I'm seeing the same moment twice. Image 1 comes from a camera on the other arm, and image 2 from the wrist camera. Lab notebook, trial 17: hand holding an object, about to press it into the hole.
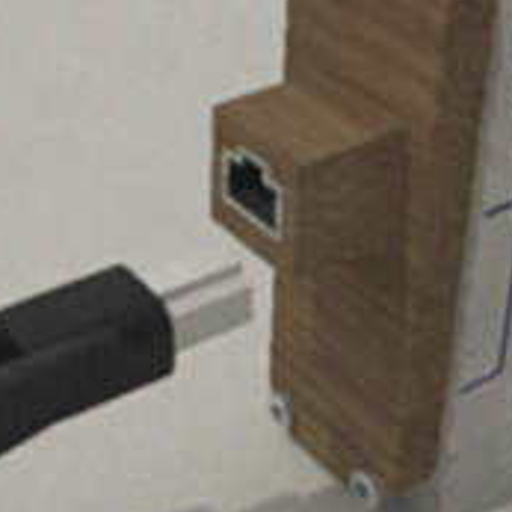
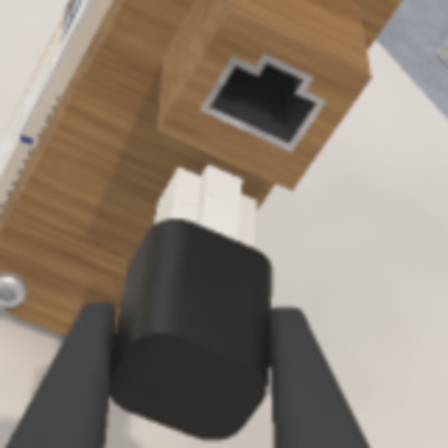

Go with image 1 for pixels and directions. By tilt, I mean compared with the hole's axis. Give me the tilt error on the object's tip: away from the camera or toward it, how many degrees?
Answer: Toward the camera, 3.2°

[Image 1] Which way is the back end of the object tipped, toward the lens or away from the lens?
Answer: Away from the lens

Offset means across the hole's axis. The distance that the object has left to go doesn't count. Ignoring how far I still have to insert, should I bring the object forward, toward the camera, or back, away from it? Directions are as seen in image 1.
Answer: I should bring it forward.

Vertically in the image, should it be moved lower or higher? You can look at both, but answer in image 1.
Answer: Higher
